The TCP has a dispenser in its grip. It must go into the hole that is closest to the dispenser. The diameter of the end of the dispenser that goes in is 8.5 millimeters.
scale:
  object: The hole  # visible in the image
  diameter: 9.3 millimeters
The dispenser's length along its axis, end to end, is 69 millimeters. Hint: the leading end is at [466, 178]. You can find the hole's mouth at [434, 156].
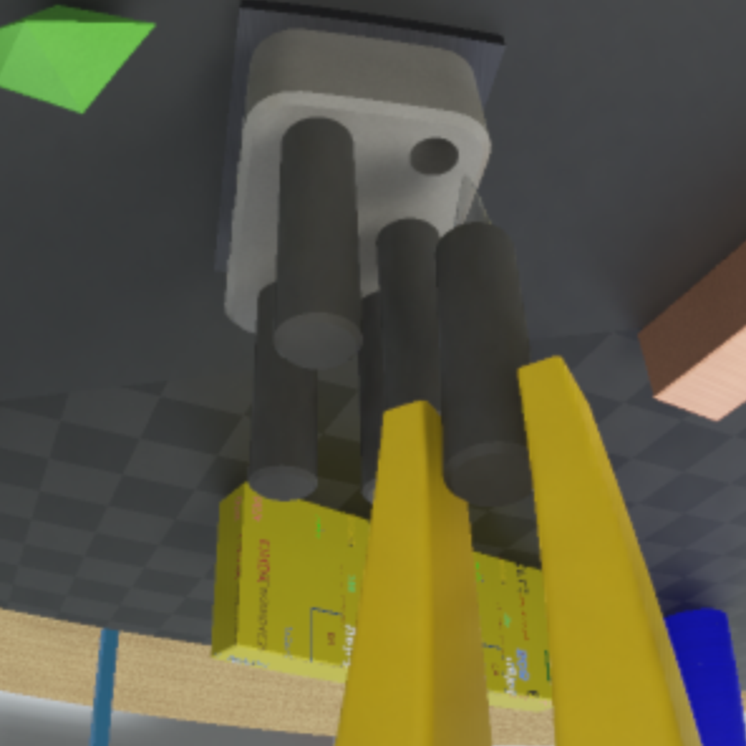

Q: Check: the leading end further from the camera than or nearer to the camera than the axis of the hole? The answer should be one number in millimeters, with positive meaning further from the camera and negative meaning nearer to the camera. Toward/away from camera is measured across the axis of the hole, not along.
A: +2.7
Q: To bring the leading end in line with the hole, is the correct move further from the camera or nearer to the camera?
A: Nearer
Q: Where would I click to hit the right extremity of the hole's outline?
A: [458, 153]
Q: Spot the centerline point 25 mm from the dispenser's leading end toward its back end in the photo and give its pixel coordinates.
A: [476, 262]
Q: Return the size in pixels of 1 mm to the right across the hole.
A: 5.4
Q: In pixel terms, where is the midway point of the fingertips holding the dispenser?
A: [486, 404]
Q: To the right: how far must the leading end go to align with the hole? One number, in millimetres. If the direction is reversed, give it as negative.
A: -5.3
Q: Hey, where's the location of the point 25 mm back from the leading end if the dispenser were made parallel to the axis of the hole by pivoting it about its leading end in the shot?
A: [484, 279]
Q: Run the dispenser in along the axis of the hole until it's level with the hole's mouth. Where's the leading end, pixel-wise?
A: [463, 163]
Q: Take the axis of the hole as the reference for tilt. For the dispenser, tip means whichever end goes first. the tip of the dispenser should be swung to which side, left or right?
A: left
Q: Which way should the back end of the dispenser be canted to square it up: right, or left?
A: It should be canted right.
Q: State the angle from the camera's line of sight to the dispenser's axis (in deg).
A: 32.9
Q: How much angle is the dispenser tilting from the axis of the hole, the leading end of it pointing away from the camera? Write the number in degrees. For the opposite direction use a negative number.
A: +9.2
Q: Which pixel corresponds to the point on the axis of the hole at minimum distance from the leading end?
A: [436, 172]
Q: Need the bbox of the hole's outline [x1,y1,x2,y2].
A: [409, 137, 458, 175]
